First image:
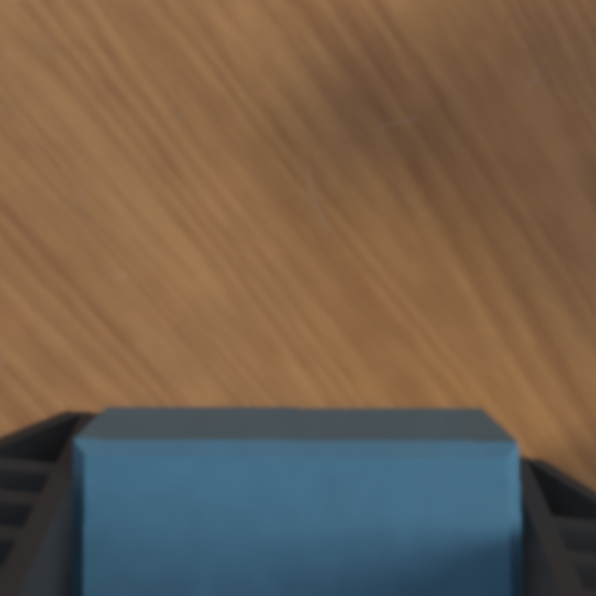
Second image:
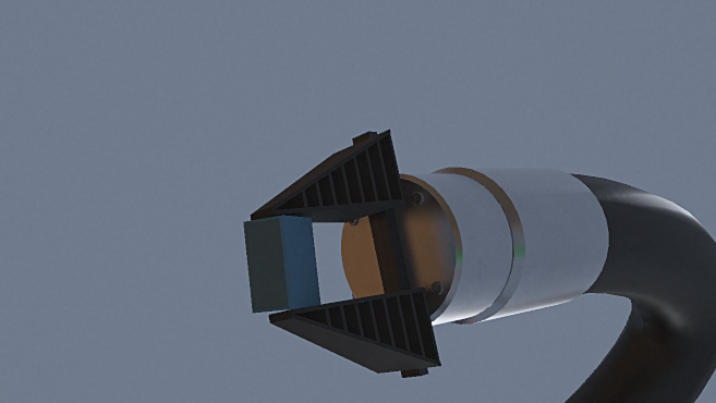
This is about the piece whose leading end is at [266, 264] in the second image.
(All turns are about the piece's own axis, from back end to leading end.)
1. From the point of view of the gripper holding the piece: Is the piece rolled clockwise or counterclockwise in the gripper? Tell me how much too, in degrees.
counterclockwise, 5°
